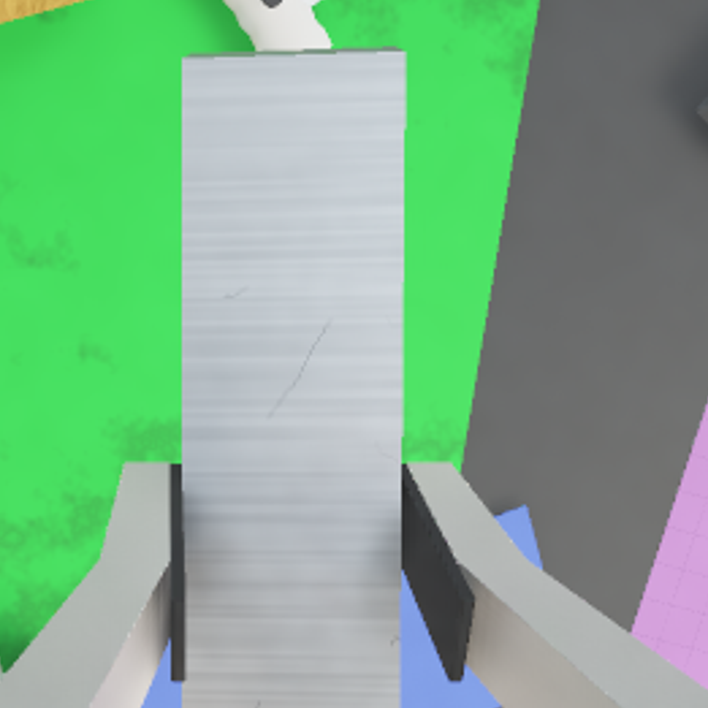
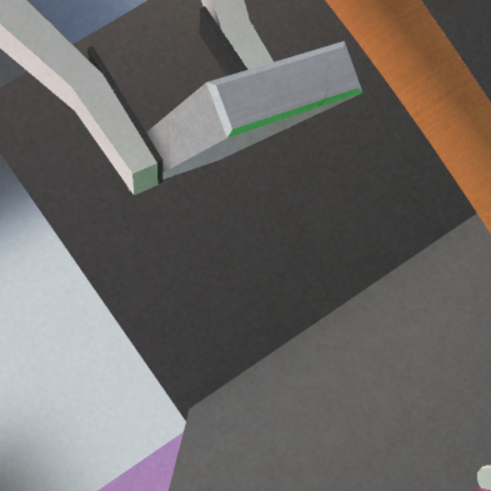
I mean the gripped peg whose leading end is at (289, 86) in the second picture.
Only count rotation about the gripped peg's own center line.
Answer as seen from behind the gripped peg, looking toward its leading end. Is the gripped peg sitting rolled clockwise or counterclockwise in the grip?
counterclockwise

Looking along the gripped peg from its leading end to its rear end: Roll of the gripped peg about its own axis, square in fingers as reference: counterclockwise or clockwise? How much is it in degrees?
clockwise, 5°

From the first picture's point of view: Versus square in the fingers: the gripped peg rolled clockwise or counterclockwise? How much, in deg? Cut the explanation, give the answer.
counterclockwise, 5°

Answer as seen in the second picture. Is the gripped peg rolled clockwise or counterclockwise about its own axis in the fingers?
clockwise
